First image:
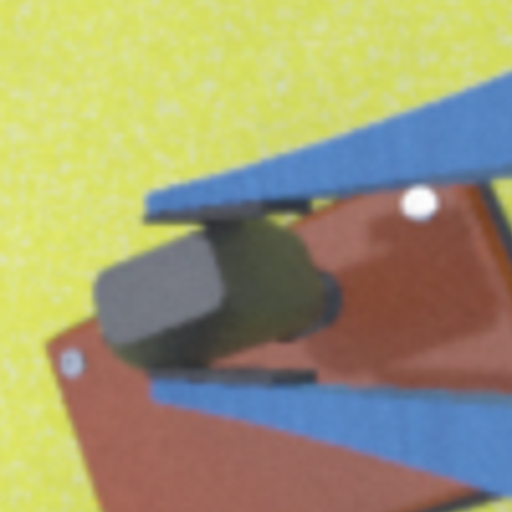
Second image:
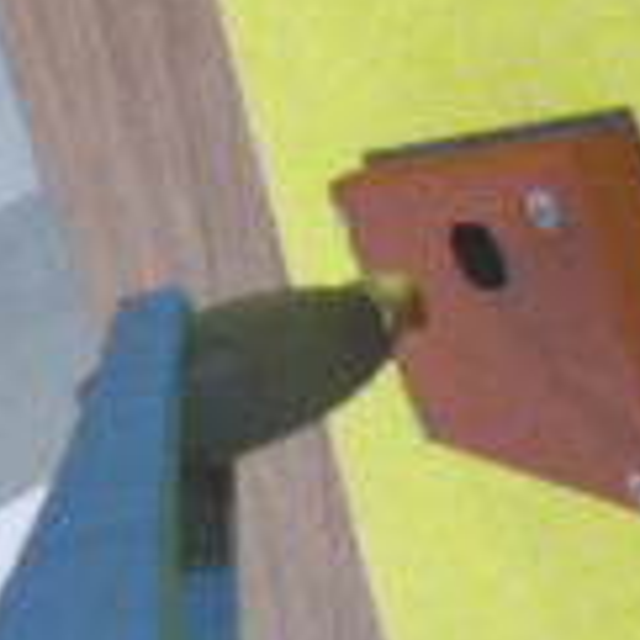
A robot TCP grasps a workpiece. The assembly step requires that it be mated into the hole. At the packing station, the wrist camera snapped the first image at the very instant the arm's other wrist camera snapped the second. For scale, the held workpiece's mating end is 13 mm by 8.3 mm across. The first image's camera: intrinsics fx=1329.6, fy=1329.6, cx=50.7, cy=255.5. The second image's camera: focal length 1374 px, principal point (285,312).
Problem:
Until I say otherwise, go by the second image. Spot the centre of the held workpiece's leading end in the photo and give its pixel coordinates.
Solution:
(400,301)

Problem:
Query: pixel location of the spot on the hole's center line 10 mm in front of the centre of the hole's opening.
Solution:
(404,289)

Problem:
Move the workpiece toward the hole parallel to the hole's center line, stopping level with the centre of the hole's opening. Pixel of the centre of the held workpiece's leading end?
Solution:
(486,261)

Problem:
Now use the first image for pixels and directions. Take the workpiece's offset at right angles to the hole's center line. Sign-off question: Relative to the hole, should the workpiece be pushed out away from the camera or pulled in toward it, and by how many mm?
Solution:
Out away from the camera, 2.1 mm

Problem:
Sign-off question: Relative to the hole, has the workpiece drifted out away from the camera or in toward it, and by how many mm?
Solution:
In toward the camera, 2.1 mm

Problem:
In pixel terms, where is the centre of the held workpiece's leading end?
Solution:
(277,306)

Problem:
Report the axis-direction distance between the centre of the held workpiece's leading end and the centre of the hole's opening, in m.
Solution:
0.0117 m

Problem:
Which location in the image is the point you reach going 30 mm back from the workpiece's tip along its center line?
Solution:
(184,294)

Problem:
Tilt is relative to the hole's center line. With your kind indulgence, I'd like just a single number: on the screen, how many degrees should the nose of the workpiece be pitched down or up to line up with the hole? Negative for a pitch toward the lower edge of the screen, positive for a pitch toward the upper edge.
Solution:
+3.8°

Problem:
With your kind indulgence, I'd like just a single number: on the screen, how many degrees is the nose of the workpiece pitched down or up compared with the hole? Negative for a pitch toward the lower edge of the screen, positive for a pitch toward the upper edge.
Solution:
-3.8°

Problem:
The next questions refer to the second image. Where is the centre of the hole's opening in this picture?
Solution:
(477,256)

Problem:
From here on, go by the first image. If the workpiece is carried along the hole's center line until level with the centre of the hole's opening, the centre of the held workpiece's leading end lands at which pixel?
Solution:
(312,304)

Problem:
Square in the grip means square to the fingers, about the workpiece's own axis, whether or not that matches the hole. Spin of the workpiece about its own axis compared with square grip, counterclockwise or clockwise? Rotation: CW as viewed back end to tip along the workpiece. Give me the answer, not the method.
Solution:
Counterclockwise

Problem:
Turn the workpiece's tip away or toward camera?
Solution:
toward

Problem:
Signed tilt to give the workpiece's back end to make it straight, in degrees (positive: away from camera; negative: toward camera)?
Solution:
+4.8°

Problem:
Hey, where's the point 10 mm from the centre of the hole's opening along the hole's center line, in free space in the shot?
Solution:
(268,307)

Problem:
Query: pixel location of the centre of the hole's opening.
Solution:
(298,305)
